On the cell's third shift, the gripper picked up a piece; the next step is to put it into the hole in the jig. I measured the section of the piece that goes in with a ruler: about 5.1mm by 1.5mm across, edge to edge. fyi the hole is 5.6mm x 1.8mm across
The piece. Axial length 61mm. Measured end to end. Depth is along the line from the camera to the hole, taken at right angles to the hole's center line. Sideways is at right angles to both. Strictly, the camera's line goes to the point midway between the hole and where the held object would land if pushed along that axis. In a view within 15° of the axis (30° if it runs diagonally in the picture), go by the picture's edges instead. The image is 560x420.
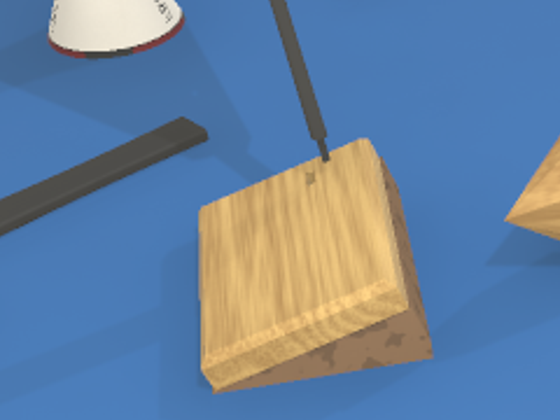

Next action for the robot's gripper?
Swing the piece's back end 12 deg left and 15 deg toward the camera, pivoting on its tip. Roll it 5 deg clockwise, as seen from its back end. Move the piece 4 mm left. Then slide it straight in.
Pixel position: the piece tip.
(326, 159)
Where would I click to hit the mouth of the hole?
(311, 178)
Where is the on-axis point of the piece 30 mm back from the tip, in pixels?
(279, 6)
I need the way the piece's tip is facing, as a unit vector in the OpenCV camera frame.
[0.22, 0.89, 0.40]
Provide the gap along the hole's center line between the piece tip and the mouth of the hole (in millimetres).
2 mm
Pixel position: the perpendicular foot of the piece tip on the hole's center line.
(306, 169)
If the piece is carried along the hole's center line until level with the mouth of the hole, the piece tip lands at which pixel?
(331, 168)
